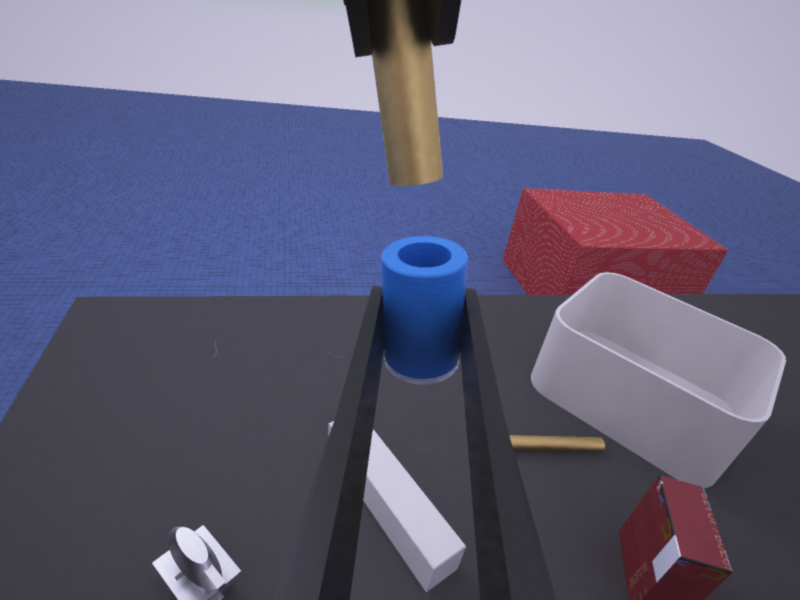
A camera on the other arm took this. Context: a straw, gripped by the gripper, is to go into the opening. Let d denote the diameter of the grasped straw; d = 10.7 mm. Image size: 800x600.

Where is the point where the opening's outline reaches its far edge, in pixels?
[424, 242]

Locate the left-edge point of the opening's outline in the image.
[397, 253]

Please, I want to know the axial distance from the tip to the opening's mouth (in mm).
22.6 mm

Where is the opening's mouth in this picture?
[424, 254]

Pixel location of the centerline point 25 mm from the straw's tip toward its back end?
[399, 35]

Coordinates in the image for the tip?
[416, 179]

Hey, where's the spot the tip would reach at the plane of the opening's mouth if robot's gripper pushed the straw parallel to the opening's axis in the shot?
[414, 278]

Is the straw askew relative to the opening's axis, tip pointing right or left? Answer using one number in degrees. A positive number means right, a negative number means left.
7.5

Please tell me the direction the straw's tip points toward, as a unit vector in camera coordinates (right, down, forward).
[0.13, 0.90, 0.42]

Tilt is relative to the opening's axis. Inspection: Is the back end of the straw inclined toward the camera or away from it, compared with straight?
The back end is inclined 8.2° away from the camera.

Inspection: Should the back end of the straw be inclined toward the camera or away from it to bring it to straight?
The back end should be inclined 8.2° toward the camera.

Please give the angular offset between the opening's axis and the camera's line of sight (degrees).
62.2°

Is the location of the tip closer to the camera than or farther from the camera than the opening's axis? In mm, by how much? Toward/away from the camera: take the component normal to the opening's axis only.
closer, 11.4 mm

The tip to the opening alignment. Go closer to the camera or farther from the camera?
farther
